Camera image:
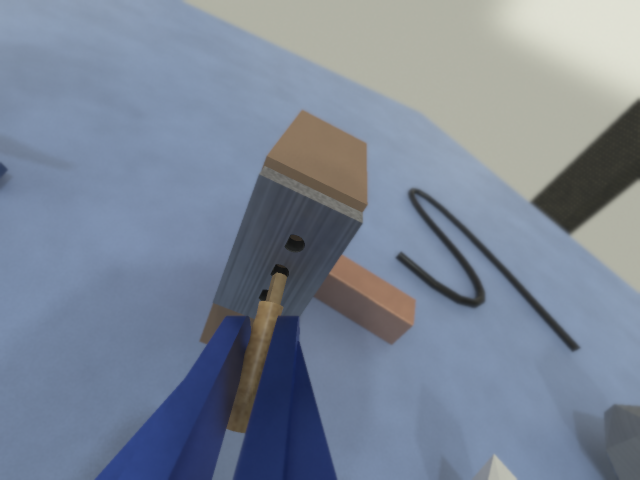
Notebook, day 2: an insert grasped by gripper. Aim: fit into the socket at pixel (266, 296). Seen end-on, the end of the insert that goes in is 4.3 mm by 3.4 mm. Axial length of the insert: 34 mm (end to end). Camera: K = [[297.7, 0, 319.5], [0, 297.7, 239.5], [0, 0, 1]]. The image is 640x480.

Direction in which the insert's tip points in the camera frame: [0.18, -0.88, 0.44]
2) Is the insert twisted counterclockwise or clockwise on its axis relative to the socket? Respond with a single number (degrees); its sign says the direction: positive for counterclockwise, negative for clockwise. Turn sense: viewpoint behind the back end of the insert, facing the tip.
-6
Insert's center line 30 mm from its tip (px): (244, 407)
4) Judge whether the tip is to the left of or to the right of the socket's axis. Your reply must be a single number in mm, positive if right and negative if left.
1.3
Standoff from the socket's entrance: 1.1 mm
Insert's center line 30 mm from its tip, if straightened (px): (238, 391)
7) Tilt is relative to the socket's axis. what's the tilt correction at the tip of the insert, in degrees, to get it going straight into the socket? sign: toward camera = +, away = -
-27°
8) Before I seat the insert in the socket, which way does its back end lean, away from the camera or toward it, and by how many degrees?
Away from the camera, by 27 degrees.
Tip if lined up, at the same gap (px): (265, 299)
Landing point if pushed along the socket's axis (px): (279, 272)
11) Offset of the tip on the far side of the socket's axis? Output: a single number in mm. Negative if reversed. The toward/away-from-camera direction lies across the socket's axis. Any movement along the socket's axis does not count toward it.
-10.2
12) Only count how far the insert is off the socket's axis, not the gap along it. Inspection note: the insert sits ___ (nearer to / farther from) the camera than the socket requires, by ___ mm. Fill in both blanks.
Nearer to, 10.2 mm
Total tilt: 28 deg
